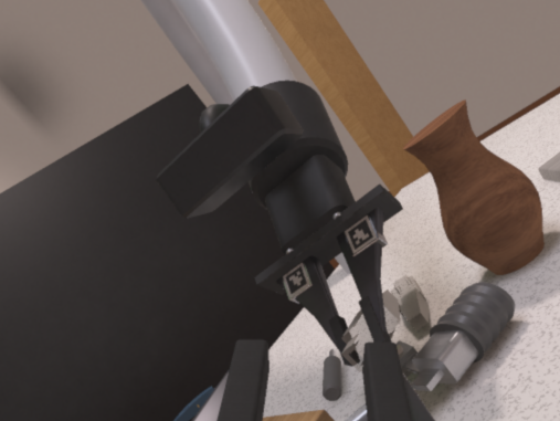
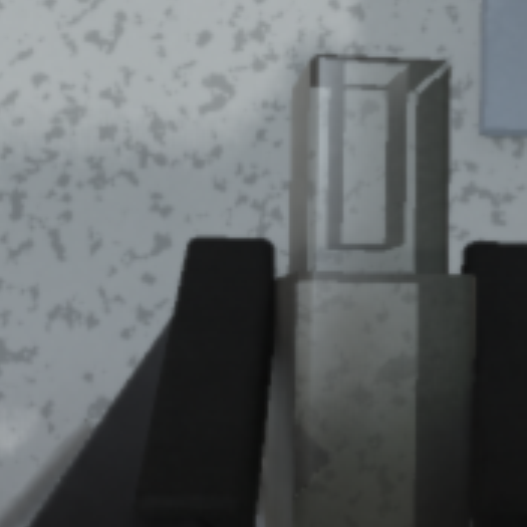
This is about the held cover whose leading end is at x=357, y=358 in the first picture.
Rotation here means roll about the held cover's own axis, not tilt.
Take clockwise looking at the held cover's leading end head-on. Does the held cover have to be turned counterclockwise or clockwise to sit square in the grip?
clockwise

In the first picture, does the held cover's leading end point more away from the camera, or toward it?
toward

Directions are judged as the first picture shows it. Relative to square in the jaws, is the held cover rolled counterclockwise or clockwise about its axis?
counterclockwise

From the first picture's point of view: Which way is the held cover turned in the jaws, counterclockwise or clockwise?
counterclockwise
